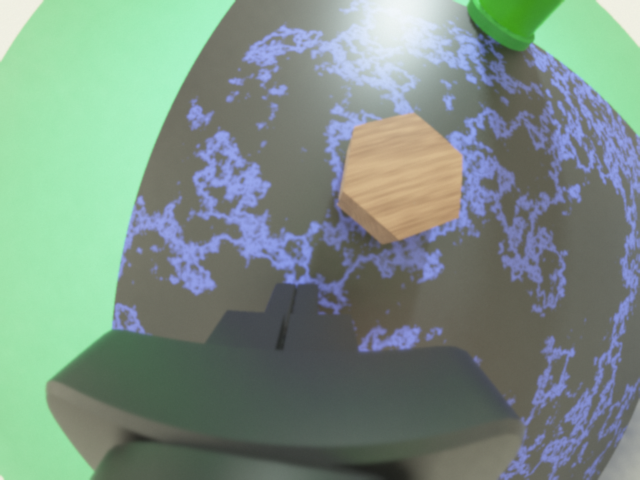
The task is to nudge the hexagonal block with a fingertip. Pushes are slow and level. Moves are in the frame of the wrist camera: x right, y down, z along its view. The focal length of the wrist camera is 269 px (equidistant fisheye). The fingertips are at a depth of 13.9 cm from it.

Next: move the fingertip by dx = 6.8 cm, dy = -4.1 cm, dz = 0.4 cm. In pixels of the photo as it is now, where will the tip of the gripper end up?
[419, 225]

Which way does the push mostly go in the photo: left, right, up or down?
right

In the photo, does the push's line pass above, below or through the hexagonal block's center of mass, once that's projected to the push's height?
Below it

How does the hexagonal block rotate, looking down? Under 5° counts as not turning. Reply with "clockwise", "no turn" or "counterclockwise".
counterclockwise
